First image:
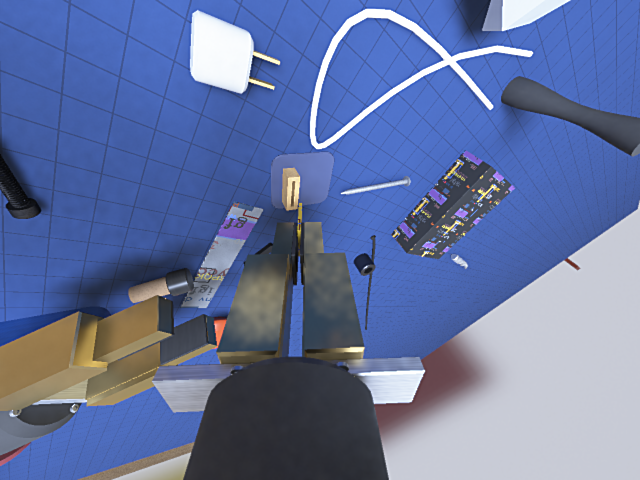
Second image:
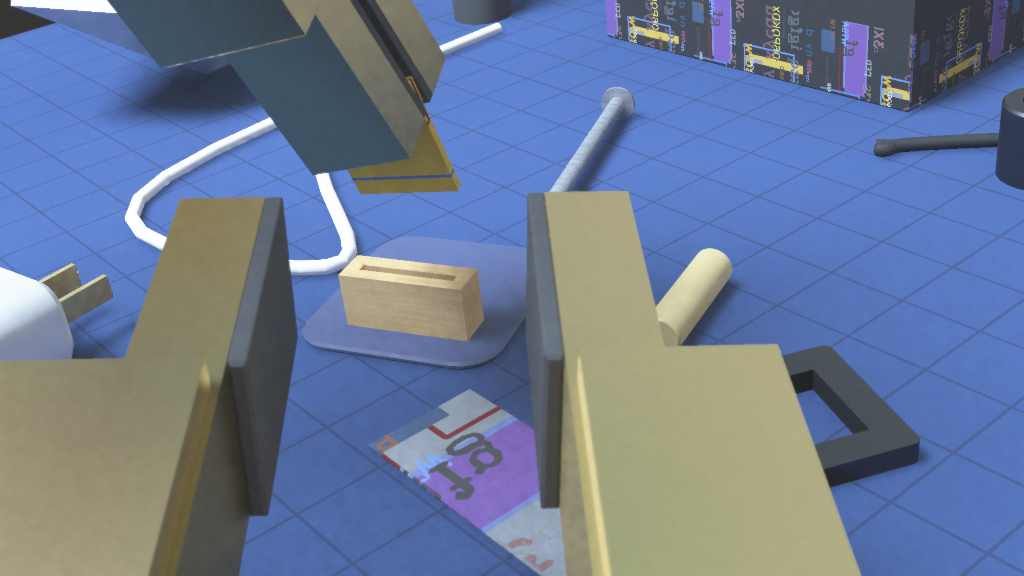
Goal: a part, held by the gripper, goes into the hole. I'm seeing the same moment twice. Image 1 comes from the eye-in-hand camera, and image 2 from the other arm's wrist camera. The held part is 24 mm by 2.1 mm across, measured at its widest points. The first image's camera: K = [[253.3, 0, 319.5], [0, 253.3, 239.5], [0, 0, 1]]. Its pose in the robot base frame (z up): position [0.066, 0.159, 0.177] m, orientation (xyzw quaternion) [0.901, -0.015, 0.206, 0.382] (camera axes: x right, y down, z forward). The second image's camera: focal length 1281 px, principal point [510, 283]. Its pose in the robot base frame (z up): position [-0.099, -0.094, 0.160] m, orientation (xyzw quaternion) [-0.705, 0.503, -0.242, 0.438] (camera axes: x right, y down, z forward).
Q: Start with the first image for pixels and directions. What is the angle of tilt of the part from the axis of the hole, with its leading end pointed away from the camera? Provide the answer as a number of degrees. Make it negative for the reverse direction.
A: 13

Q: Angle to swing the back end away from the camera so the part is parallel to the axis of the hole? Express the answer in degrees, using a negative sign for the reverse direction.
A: 13
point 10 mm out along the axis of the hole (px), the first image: [297, 201]
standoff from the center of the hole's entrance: 22 mm
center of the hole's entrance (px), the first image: [293, 194]
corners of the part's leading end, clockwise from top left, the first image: [298, 202], [301, 202], [302, 228], [299, 228]
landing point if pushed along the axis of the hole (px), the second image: [423, 276]
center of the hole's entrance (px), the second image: [407, 272]

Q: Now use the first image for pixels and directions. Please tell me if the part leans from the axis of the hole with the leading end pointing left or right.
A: right

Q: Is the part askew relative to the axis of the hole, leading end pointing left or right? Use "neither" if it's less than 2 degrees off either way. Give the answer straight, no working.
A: right
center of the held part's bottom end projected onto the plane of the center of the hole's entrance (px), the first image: [291, 199]

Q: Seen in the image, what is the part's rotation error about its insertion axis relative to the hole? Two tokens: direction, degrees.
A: anticlockwise 5
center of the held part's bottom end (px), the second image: [410, 189]
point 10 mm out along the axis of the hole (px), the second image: [401, 234]

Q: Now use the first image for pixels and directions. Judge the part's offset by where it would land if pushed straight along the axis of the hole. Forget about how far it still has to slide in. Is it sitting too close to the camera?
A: No

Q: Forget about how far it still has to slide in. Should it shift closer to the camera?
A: Yes
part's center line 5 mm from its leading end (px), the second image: [402, 174]
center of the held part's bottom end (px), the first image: [300, 216]
